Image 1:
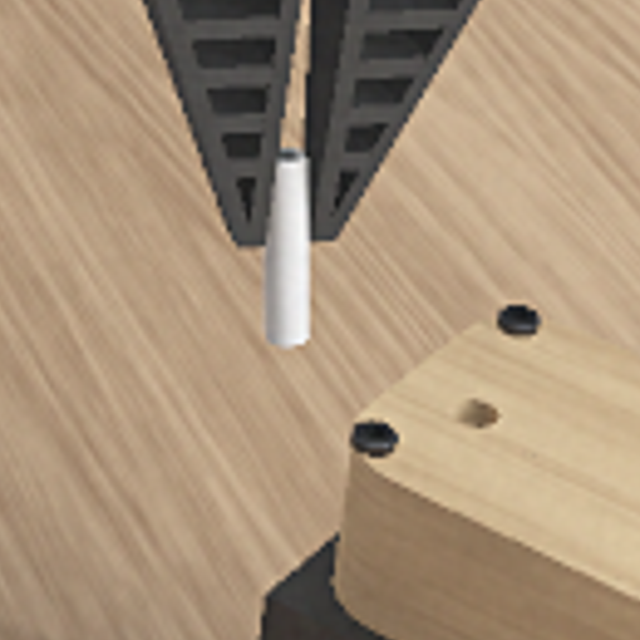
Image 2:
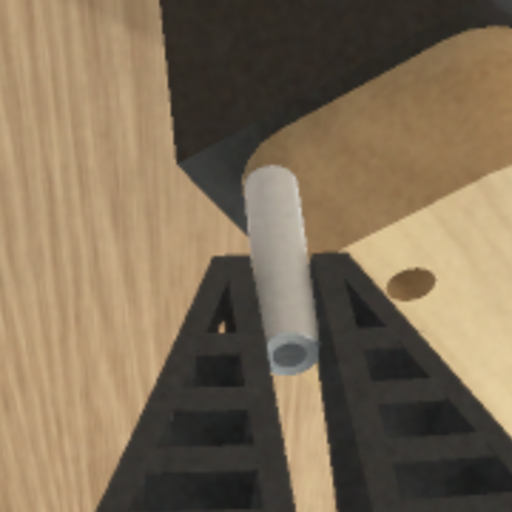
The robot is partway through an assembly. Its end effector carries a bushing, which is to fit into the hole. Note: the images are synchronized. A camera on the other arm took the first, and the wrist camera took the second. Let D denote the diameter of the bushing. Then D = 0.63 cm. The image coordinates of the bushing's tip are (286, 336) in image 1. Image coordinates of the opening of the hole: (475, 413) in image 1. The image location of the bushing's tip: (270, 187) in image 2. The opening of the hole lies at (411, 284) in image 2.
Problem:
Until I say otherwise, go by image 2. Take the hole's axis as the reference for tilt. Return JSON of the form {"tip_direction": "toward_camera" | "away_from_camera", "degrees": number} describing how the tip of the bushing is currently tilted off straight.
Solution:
{"tip_direction": "away_from_camera", "degrees": 9}

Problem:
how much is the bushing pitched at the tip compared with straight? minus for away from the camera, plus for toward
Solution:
-9°

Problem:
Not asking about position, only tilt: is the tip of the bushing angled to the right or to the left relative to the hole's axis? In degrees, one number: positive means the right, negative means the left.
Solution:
1

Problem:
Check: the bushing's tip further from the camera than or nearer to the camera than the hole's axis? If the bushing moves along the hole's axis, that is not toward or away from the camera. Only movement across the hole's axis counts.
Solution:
Nearer

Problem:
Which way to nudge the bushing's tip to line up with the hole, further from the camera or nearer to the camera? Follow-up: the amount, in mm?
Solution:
26.1 mm further

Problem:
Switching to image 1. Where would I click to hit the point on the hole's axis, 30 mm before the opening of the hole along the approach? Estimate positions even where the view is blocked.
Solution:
(505, 231)

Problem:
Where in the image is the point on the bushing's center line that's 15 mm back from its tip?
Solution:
(285, 241)

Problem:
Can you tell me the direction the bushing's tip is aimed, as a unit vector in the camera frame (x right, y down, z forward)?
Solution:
[-0.02, 0.90, 0.43]

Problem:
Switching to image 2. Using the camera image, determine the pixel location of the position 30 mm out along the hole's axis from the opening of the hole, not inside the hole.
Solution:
(455, 476)

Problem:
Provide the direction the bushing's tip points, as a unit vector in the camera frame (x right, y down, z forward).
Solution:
[0.07, -0.51, 0.86]

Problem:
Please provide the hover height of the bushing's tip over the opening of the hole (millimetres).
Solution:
1.7

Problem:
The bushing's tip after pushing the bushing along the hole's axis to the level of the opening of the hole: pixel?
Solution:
(269, 176)

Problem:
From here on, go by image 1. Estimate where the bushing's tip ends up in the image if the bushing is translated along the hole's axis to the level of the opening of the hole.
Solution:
(285, 346)
